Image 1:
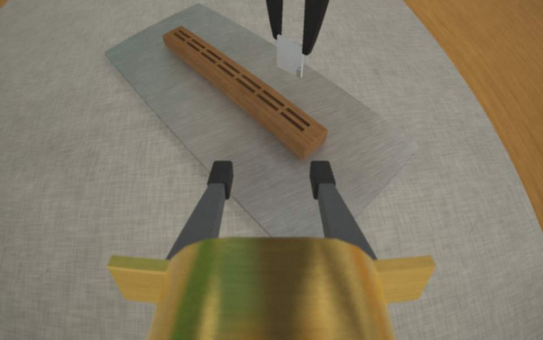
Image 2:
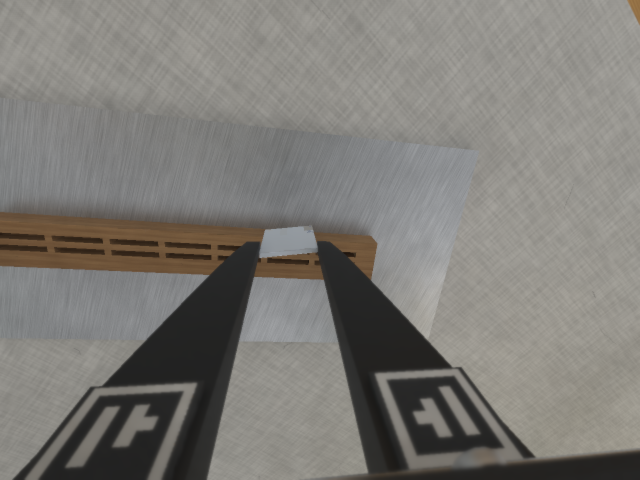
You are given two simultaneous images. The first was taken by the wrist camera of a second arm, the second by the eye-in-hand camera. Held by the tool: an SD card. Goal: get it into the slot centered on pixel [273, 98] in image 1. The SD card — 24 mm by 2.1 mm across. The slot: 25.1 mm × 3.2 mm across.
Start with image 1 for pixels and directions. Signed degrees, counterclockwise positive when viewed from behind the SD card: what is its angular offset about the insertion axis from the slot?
+10
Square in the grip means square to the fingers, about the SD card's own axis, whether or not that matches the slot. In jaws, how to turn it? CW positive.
+6°
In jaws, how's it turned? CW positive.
-6°
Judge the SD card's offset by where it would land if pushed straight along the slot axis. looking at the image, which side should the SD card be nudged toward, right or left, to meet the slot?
left
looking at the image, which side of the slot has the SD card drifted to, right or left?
right
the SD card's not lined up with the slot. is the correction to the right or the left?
to the left
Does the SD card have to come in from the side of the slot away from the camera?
Yes
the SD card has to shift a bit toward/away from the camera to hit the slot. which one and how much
toward, 14.4 mm
